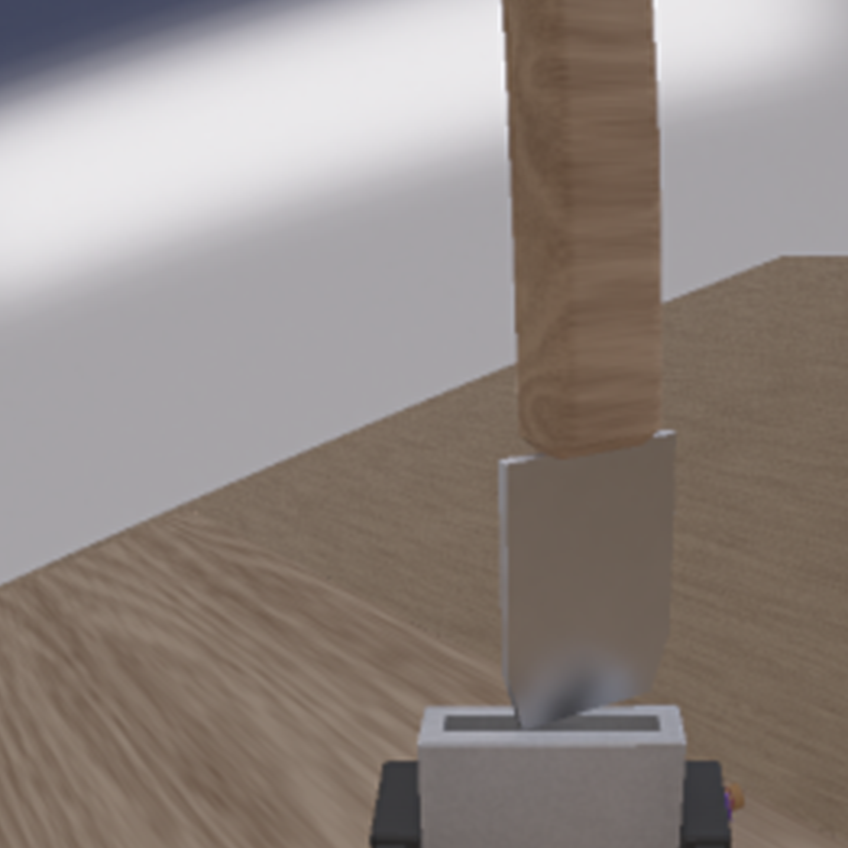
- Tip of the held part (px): (587, 709)
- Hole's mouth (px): (551, 723)
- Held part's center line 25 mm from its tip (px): (590, 526)
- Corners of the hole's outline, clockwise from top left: (445, 715), (658, 714), (661, 731), (442, 731)
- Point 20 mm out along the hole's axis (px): (551, 576)
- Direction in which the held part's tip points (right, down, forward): [0.06, 0.93, 0.37]
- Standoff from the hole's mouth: 0 mm
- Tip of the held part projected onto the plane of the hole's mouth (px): (587, 710)
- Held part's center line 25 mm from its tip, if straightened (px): (588, 526)

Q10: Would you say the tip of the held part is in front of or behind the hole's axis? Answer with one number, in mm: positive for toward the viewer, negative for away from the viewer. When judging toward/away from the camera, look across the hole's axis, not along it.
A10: -4

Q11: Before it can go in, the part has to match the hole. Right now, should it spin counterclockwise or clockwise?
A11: clockwise

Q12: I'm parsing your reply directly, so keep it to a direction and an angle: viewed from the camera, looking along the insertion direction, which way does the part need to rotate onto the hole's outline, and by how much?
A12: clockwise 33.4°

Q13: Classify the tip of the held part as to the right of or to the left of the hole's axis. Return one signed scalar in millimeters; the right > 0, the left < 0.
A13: 5

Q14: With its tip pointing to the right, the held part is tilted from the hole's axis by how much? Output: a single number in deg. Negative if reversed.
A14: -0.6
